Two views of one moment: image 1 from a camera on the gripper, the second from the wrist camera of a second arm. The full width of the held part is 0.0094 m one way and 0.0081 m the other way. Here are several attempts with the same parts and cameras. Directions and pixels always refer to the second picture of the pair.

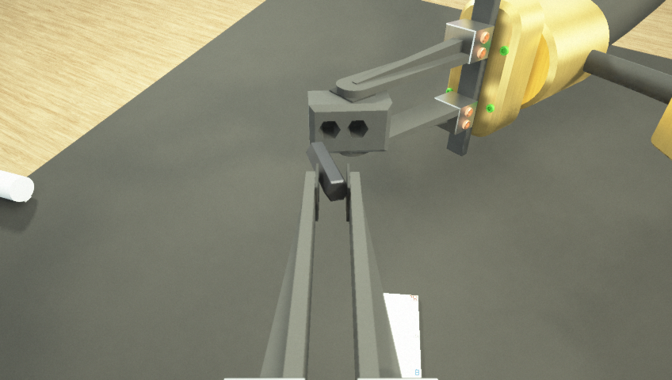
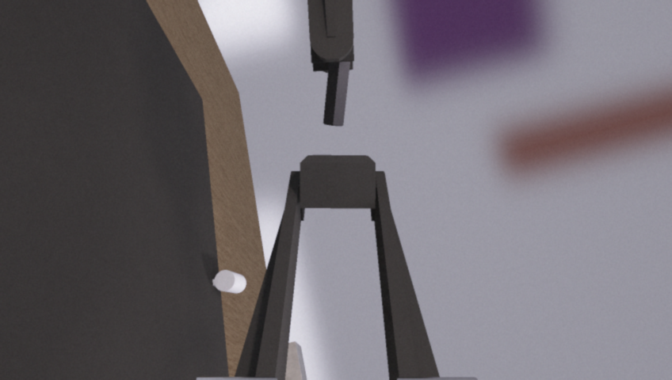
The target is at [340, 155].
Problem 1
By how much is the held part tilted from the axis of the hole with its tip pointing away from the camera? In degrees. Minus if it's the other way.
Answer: 10
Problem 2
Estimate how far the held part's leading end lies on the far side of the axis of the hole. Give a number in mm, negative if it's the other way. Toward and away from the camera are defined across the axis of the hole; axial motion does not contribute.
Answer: 6.2

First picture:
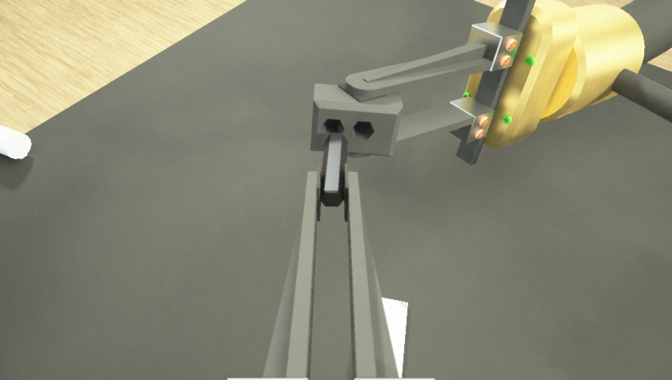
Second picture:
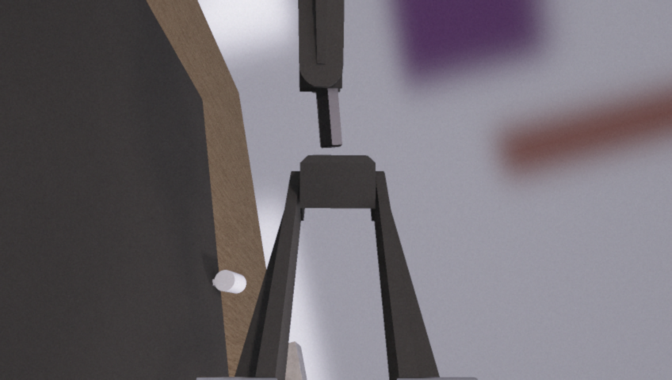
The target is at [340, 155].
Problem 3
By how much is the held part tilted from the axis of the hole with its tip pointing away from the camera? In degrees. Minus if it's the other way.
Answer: -3
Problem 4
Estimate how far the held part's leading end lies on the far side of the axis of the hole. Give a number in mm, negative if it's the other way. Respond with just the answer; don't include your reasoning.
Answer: -1.8

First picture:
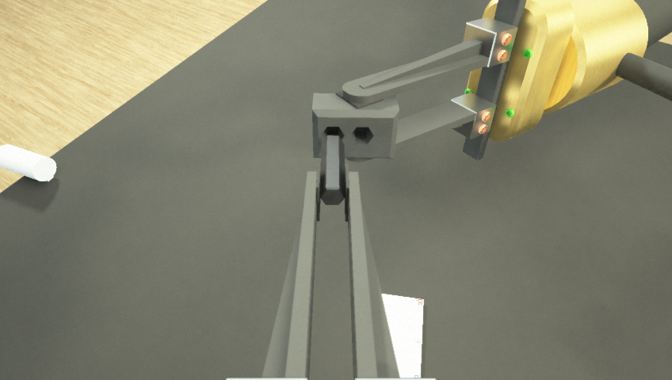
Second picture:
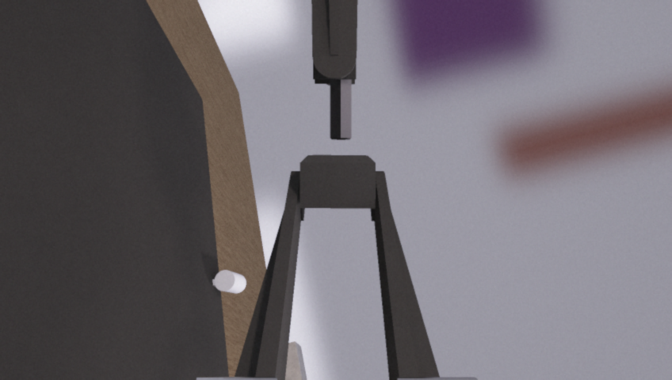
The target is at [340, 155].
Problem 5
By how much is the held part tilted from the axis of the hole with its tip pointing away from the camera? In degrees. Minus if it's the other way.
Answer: 0
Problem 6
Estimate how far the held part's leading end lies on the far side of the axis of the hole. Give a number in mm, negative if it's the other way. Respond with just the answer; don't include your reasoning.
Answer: 0.0
